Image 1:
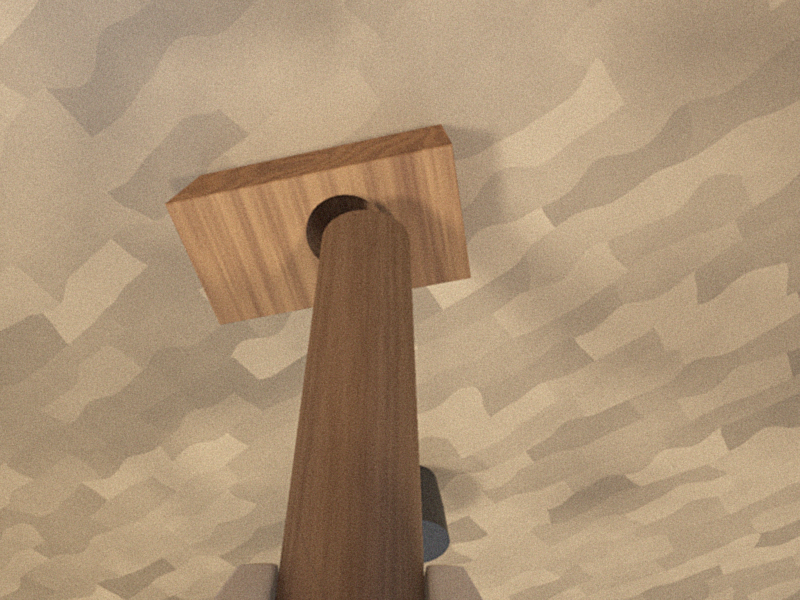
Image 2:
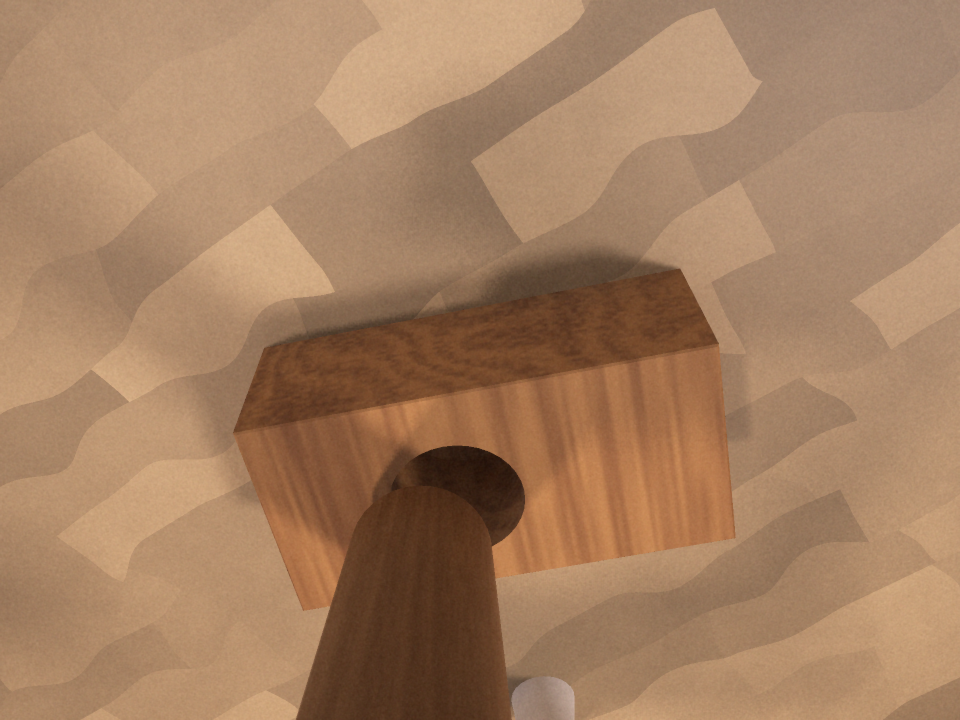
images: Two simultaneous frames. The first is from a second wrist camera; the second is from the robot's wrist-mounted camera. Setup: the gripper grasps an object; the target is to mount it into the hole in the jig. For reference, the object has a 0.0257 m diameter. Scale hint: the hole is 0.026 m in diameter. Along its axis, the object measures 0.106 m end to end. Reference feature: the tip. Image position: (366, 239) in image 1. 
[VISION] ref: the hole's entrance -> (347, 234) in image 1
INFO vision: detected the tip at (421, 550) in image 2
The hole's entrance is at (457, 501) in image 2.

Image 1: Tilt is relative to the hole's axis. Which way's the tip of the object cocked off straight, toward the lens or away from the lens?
Toward

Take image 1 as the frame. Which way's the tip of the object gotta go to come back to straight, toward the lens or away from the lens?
Away

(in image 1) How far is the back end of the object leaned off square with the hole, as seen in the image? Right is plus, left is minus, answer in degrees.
3.0°

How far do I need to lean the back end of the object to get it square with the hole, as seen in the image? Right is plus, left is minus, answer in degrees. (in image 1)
-3.0°

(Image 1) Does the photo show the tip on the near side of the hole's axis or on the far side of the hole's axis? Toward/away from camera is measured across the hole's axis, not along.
Near side

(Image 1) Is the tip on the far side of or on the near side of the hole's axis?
Near side

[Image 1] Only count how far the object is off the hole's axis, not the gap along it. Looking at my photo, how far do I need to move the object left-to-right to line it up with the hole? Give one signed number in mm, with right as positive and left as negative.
-6 mm

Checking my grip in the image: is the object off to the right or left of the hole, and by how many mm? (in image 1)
Right, 6 mm

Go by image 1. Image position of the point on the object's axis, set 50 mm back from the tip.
(360, 388)

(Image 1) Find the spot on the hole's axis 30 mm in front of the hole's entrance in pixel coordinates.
(339, 277)

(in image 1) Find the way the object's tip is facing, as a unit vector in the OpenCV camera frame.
[-0.01, -0.76, 0.65]

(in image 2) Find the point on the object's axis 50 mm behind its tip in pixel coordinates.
(409, 687)

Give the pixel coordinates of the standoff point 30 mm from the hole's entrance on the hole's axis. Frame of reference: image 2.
(457, 615)

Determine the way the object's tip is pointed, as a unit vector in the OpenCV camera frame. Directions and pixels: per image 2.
[-0.03, -0.16, 0.99]

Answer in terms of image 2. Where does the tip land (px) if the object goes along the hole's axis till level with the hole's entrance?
(423, 513)

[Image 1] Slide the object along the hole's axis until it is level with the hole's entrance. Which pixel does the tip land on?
(367, 226)
